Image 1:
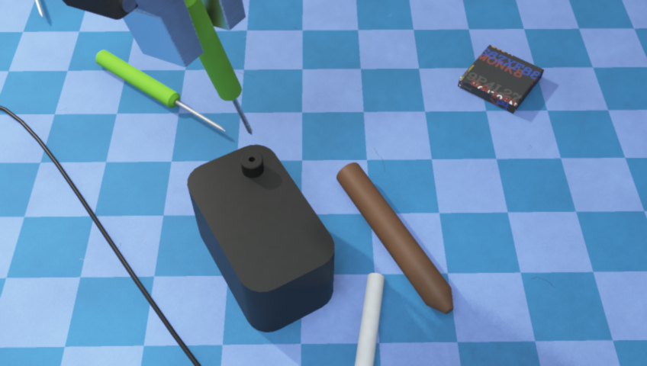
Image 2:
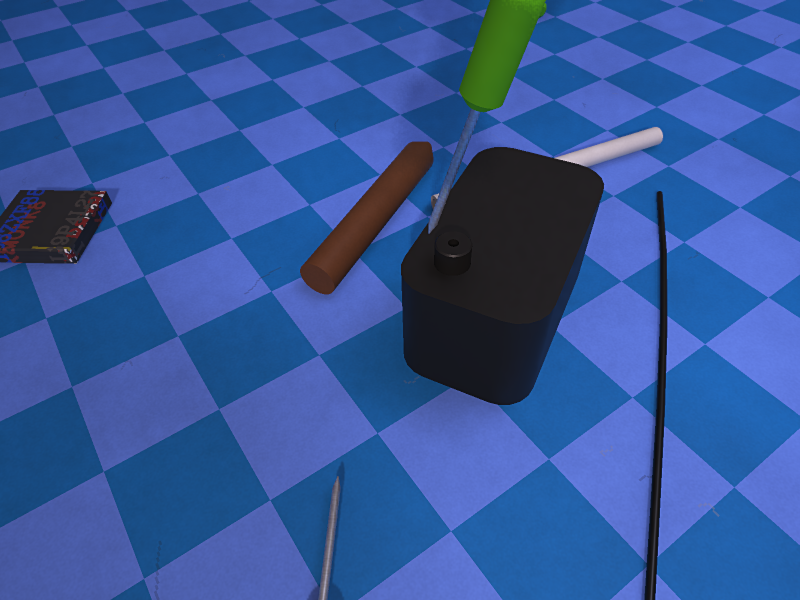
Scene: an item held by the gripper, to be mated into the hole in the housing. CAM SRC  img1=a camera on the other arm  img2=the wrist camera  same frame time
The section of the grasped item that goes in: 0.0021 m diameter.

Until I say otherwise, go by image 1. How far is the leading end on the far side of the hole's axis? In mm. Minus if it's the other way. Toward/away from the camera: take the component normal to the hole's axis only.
7.5
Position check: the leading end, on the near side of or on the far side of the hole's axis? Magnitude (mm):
7.5 mm to the far side
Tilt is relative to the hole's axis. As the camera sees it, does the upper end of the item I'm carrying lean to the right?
No
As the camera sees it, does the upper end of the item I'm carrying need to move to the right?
Yes
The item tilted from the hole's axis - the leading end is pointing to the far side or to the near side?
far side
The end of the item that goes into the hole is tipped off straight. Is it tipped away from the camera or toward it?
away
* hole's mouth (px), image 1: (251, 159)
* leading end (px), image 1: (251, 134)
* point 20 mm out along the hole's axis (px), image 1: (247, 127)
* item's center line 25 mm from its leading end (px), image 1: (237, 105)
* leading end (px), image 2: (429, 233)
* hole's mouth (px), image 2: (453, 242)
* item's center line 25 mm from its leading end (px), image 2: (463, 143)
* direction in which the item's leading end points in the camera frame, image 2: [-0.25, 0.65, 0.72]
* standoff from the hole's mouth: 7.1 mm
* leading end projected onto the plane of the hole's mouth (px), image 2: (428, 255)
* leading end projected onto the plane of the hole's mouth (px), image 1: (252, 145)
